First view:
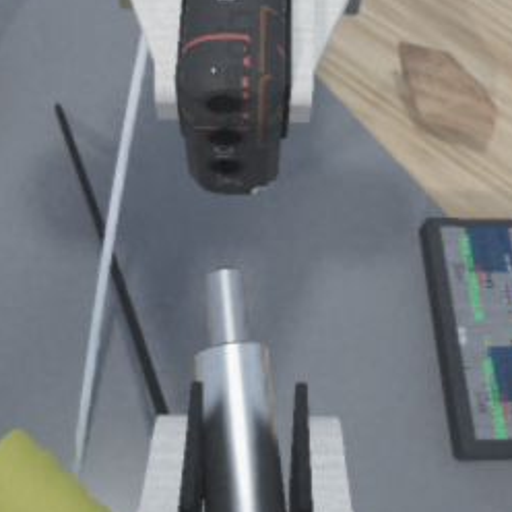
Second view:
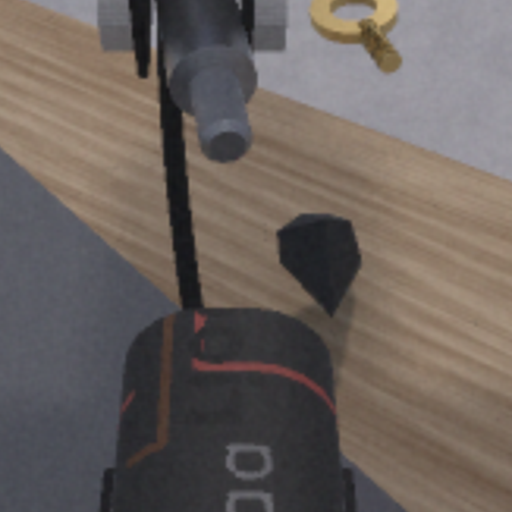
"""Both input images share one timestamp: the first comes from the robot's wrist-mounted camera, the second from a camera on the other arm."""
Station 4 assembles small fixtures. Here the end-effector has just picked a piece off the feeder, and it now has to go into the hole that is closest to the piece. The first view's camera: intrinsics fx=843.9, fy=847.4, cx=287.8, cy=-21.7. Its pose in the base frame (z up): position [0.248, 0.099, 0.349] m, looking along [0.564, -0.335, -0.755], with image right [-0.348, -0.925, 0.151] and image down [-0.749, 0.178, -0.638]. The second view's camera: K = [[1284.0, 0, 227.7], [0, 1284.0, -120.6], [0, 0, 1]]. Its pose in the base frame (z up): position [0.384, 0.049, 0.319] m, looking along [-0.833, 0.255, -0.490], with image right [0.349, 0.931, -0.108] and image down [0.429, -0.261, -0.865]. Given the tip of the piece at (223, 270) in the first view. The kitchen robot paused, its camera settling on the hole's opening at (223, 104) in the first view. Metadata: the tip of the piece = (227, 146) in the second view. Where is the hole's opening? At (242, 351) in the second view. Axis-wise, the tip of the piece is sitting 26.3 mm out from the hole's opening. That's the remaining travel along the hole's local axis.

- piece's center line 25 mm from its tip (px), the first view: (242, 475)
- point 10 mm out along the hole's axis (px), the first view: (220, 163)
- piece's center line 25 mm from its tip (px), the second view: (198, 14)
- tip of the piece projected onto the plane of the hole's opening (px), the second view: (227, 345)
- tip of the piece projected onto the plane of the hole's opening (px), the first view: (231, 102)
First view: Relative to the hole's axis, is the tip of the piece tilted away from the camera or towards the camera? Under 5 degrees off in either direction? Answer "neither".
neither
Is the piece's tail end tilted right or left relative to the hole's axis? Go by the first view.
right
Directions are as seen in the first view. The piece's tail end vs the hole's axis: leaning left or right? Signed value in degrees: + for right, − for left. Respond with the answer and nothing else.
8
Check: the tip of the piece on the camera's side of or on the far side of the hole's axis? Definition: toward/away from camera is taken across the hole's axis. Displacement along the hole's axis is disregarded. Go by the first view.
camera's side
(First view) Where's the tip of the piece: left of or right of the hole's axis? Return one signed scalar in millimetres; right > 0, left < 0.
1.2
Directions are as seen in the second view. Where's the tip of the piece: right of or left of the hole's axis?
left
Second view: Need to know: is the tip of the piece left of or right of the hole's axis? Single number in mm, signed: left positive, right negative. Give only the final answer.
1.2
